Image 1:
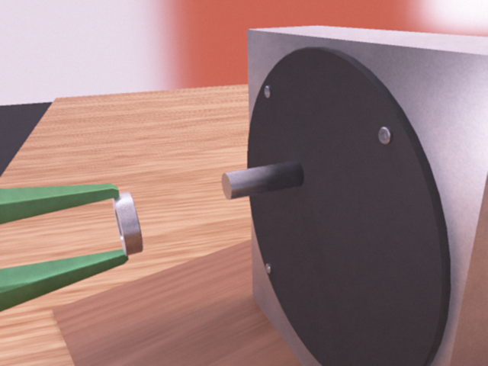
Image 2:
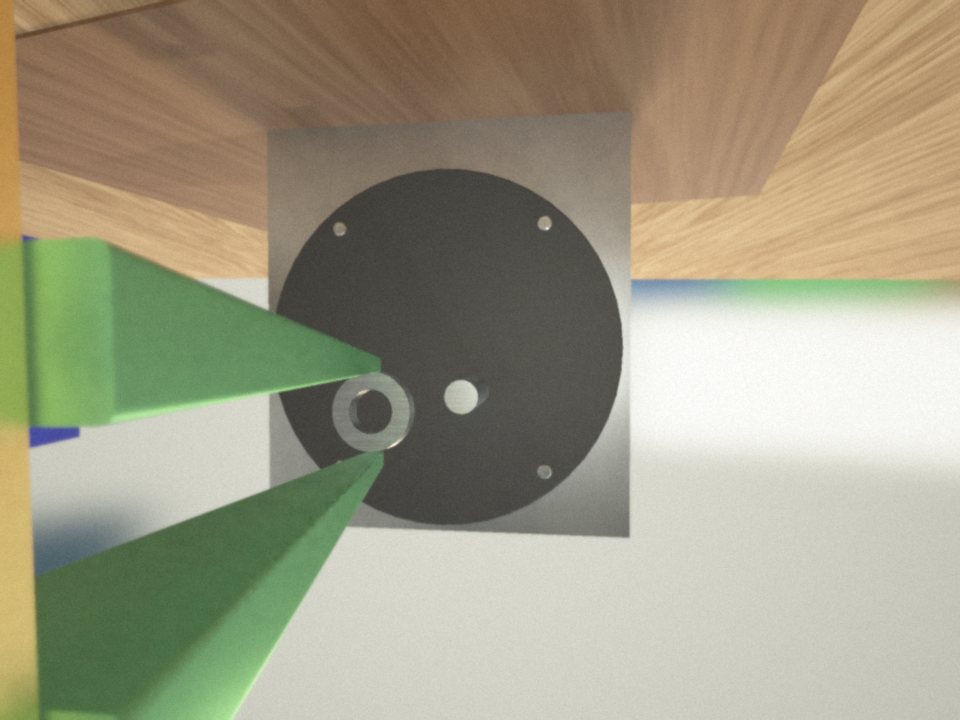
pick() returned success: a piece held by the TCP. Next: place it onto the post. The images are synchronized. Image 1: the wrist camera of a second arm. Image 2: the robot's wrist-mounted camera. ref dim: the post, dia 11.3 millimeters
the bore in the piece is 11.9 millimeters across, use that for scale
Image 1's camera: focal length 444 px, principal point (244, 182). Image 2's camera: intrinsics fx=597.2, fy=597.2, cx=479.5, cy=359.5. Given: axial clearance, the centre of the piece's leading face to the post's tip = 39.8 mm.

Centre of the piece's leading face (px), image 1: (135, 221)
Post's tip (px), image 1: (226, 186)
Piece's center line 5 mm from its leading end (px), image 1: (121, 225)
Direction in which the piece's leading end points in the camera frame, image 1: [0.92, -0.21, 0.34]
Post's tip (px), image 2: (461, 397)
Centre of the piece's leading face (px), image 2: (377, 410)
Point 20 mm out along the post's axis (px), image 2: (450, 402)
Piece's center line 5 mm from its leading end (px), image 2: (371, 411)
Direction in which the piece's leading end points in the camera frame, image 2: [0.14, 0.02, 0.99]
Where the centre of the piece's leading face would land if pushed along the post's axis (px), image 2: (412, 398)
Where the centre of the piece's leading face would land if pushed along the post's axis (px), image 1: (242, 200)

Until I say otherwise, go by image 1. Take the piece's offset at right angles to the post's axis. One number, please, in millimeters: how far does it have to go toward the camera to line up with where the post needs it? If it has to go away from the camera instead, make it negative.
-15.5 mm

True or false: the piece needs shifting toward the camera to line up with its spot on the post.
False

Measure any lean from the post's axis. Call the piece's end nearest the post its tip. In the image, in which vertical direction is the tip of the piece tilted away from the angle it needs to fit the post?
Up

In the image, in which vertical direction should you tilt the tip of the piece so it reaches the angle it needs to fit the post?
Down

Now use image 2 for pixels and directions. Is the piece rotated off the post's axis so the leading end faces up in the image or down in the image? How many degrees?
2° down
